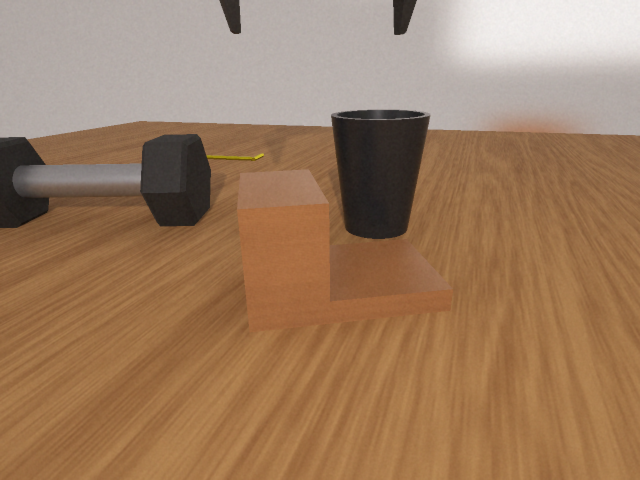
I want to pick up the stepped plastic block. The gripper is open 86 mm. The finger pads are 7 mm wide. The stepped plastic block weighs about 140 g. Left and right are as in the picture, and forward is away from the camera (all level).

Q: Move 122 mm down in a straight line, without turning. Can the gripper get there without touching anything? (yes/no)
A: no
